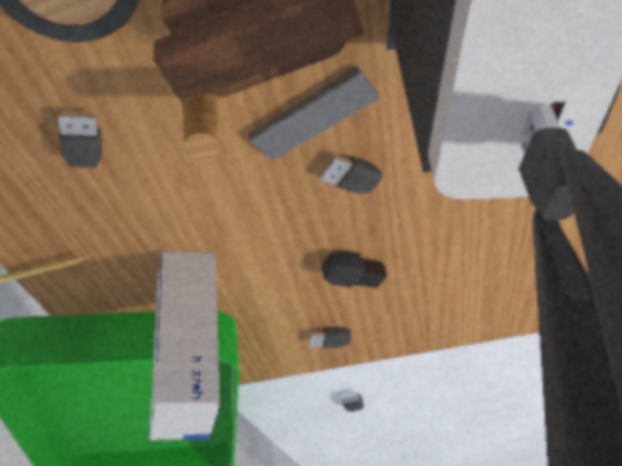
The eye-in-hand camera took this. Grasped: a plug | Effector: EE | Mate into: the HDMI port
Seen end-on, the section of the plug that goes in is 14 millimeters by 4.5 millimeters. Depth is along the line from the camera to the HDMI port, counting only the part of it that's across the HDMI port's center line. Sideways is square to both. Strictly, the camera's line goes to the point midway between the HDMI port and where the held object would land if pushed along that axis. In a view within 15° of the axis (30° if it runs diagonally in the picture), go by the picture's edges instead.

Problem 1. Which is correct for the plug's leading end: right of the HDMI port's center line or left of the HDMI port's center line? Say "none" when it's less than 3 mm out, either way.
Left
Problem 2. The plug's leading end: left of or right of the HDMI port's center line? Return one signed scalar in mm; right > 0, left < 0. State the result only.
-4
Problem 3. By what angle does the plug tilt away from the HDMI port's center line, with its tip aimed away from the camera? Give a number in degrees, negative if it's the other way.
0
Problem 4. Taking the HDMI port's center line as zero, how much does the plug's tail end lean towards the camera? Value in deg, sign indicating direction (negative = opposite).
0
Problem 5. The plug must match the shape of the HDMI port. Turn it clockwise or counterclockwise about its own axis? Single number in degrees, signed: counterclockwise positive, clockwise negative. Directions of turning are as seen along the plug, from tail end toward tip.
3
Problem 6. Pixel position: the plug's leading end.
(532, 125)
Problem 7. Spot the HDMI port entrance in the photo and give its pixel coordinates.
(548, 123)
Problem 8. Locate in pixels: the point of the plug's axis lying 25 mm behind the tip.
(562, 198)
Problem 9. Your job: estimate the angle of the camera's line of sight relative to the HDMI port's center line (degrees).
47°
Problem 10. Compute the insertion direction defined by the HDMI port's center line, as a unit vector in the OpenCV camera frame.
[0.00, -0.75, 0.66]
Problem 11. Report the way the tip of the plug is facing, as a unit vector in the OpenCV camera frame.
[0.00, -0.75, 0.66]
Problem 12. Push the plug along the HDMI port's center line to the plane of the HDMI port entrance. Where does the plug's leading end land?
(531, 124)
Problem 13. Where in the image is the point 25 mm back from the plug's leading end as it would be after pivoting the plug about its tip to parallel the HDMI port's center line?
(562, 198)
